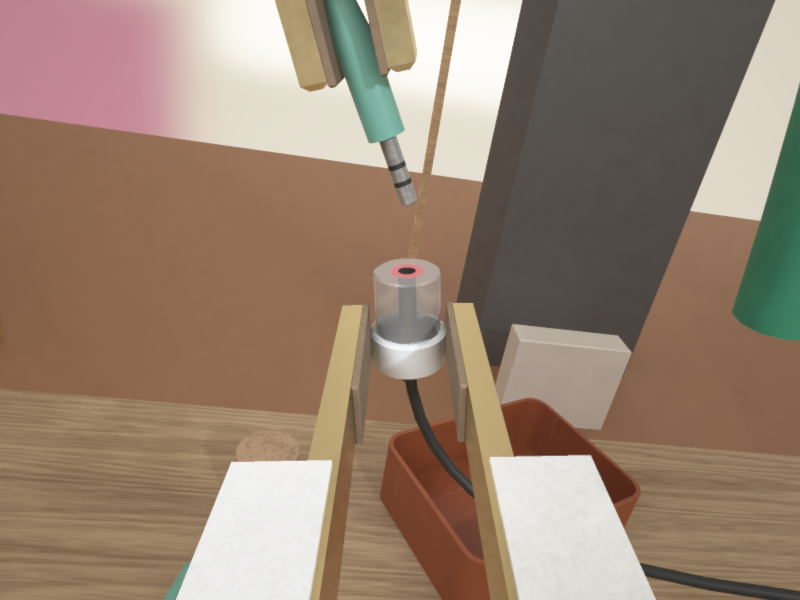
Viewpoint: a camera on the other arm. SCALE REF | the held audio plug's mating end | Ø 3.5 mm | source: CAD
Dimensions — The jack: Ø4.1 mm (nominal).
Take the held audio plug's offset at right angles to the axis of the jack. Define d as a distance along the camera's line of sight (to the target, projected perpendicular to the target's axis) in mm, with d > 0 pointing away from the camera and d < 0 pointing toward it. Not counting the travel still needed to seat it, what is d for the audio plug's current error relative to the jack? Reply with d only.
-6.5
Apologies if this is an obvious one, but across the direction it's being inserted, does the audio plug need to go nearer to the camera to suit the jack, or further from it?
further
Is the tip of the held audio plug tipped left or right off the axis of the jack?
Right
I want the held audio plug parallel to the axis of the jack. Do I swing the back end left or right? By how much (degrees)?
18 degrees right
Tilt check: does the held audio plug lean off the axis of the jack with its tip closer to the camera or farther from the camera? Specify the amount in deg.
0 degrees
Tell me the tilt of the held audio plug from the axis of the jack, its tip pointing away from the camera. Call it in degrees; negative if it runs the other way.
0
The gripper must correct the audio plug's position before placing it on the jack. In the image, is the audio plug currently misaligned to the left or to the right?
To the right
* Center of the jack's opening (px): [406, 270]
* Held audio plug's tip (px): [410, 203]
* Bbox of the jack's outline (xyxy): [398, 267, 415, 274]
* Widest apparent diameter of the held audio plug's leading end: 12 px
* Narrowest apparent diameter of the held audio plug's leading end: 4 px
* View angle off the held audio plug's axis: 73 degrees
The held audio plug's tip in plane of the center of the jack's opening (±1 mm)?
No
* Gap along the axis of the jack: 17.8 mm
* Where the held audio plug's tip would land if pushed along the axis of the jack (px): [411, 283]
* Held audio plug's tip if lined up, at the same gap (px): [405, 194]
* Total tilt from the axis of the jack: 18 degrees
